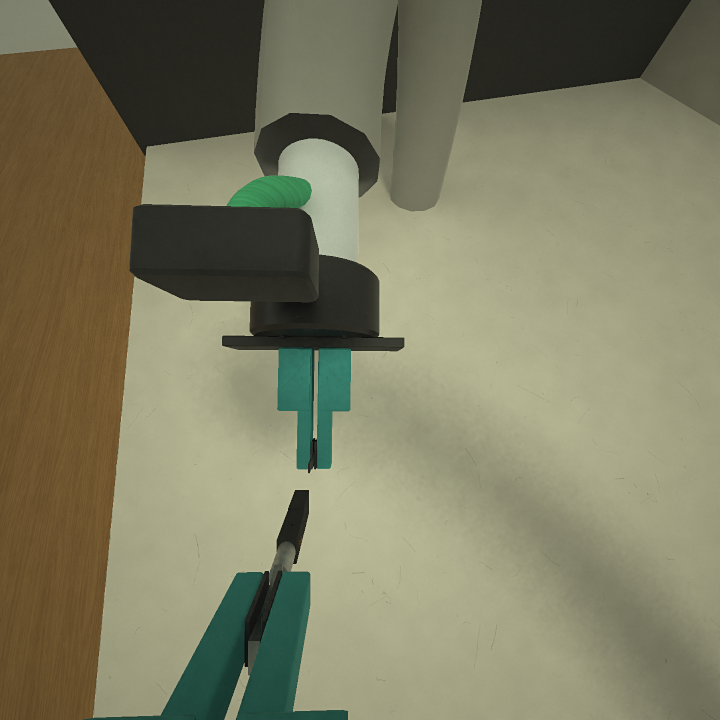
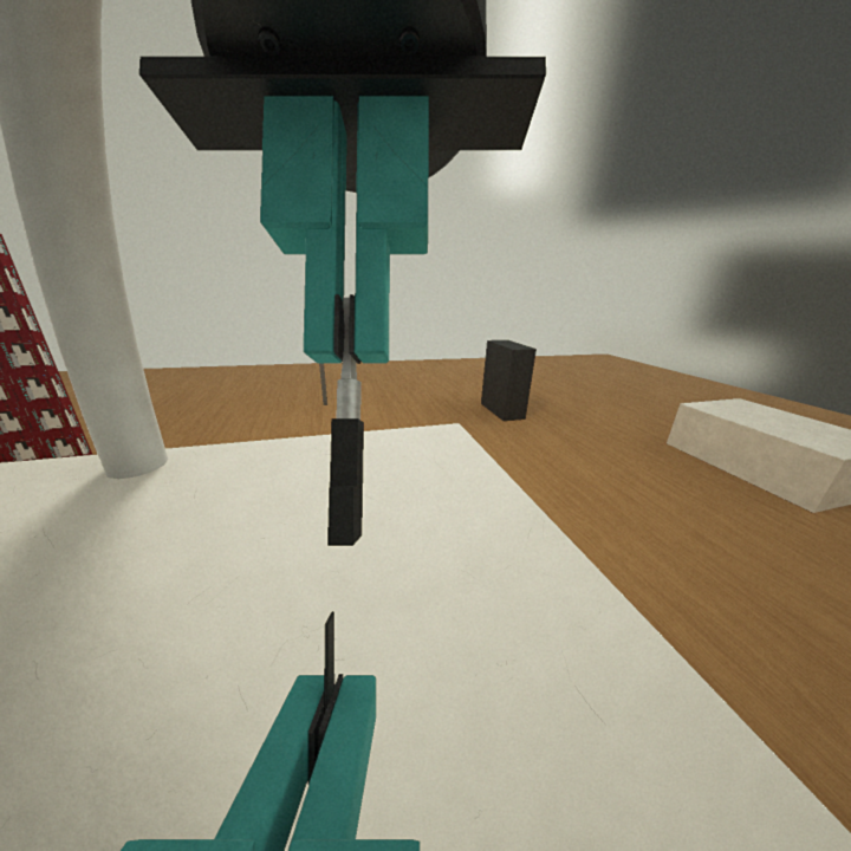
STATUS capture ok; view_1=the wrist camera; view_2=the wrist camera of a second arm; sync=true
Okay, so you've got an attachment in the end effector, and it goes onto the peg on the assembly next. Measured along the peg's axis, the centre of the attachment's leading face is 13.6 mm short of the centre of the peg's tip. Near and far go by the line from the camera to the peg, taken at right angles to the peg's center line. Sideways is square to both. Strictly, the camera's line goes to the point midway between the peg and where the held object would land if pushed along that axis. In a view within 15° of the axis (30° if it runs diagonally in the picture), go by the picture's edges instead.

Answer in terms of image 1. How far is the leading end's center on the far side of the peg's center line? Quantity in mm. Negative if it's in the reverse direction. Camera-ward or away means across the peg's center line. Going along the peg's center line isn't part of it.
10

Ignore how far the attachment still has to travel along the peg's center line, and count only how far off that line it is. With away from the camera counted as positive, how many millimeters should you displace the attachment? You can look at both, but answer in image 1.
-10 mm

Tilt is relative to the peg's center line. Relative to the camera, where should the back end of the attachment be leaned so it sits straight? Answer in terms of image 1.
Toward the camera

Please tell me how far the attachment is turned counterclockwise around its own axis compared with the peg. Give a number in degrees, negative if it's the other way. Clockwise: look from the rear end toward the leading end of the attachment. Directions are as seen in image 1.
0

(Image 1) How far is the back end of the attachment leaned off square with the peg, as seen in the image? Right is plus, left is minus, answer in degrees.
2°
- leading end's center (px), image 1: x=302, y=501
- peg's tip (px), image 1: x=309, y=468
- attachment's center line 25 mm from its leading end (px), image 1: x=290, y=539
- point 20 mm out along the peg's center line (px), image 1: x=302, y=483
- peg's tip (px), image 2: x=329, y=617
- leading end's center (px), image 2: x=345, y=541
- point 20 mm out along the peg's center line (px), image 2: x=330, y=527
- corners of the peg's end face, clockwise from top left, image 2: x=331, y=610, x=335, y=610, x=328, y=624, x=324, y=624
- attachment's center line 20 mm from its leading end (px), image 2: x=347, y=463
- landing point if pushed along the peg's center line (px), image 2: x=345, y=594
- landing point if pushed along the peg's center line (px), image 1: x=306, y=489

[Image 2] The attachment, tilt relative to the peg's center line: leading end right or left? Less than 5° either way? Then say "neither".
neither
